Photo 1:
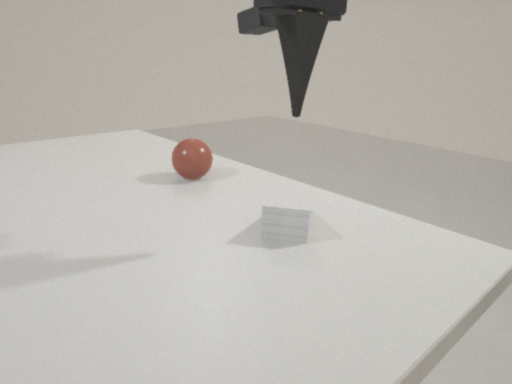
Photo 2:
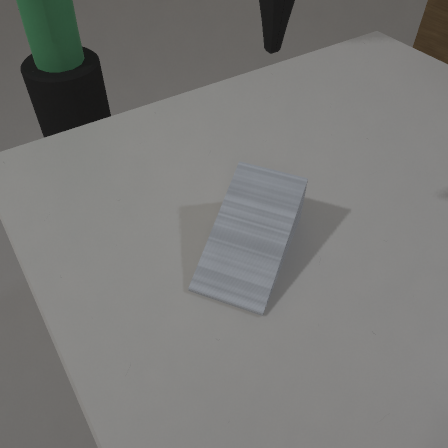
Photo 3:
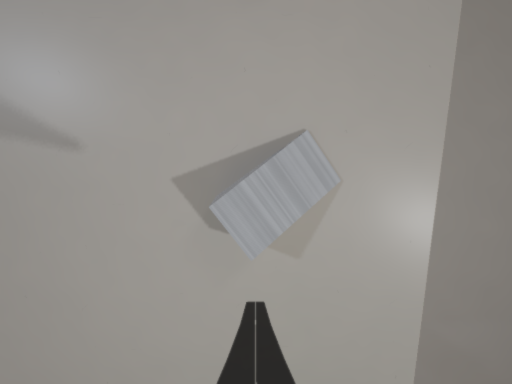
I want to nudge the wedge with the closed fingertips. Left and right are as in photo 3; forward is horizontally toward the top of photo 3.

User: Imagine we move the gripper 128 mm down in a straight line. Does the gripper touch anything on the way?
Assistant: Yes
